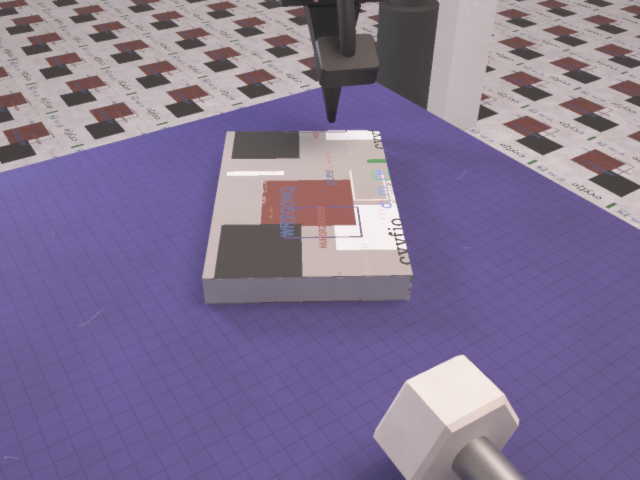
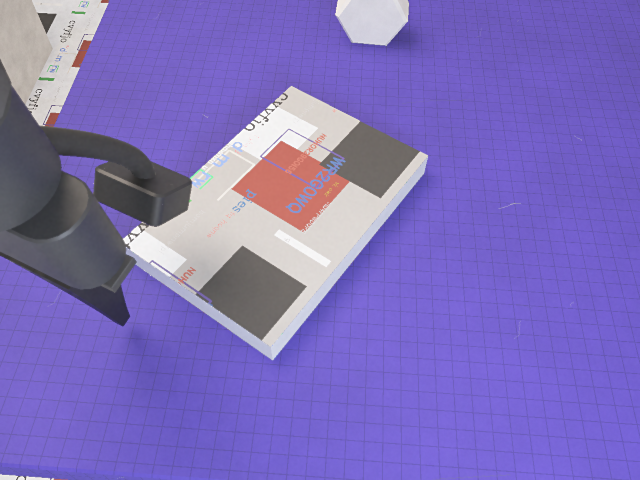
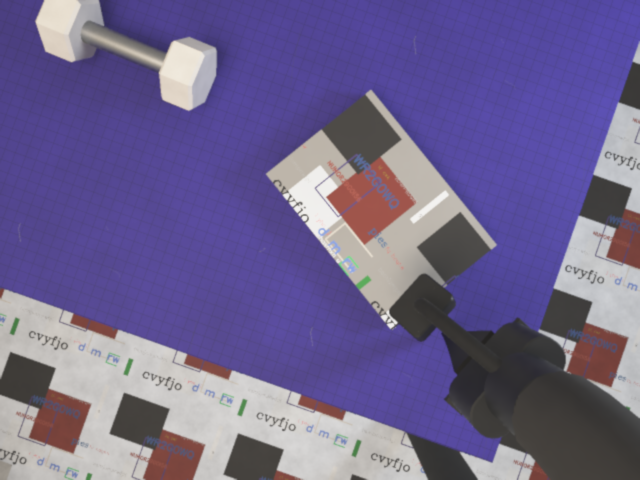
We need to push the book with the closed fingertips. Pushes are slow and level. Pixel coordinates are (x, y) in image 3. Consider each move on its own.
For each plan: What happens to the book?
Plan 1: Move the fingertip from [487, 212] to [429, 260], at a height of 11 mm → It slides, and turns clockwise by about 25° (seen from above).
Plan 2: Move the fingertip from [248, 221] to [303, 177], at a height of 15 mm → It slides, and turns clockwise by about 10° (seen from above).
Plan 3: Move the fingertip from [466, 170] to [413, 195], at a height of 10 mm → It slides along with almost no turn.
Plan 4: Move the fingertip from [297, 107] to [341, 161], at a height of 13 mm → It slides along with almost no turn.
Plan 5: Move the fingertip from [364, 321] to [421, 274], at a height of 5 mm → It slides, and turns counterclockwise by about 25° (seen from above).
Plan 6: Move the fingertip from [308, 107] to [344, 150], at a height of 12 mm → It slides along with almost no turn.
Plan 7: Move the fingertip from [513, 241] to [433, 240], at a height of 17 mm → It slides, and turns clockwise by about 20° (seen from above).
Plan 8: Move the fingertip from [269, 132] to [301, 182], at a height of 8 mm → It slides, and turns counterclockwise by about 10° (seen from above).
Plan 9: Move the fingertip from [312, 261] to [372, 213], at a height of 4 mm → It slides along with almost no turn.
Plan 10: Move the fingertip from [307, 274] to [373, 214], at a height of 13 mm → It slides along with almost no turn.
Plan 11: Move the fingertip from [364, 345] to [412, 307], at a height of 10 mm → It slides, and turns counterclockwise by about 10° (seen from above).
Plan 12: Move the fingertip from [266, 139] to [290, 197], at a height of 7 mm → It slides, and turns counterclockwise by about 15° (seen from above).
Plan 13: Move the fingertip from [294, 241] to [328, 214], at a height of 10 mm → It slides, and turns clockwise by about 5° (seen from above).
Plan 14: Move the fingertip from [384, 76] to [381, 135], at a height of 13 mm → It slides, and turns counterclockwise by about 10° (seen from above).
